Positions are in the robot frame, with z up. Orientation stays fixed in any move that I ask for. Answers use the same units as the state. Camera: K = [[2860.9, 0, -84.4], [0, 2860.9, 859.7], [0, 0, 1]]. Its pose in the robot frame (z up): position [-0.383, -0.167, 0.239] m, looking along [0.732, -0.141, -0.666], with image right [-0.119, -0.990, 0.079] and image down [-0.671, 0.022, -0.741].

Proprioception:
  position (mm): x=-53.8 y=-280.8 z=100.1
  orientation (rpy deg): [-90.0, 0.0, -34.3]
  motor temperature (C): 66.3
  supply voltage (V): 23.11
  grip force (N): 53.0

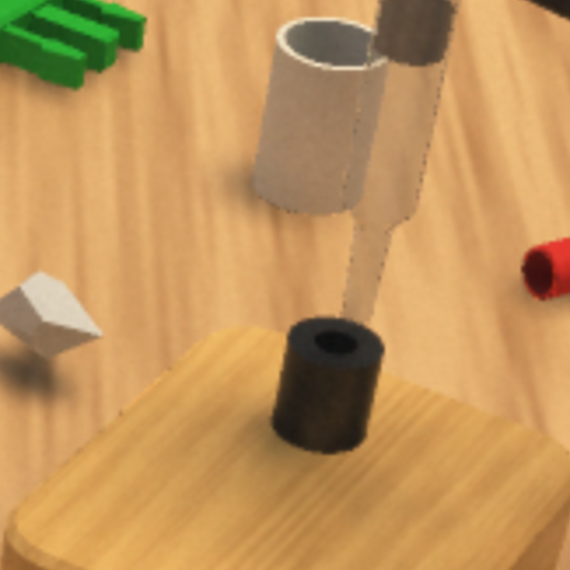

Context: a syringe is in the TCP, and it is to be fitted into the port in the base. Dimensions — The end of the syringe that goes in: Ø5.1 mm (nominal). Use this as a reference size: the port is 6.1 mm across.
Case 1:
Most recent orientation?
[-90.0, 0.0, -34.3]
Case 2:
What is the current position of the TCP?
x=-53.8 y=-280.8 z=100.1
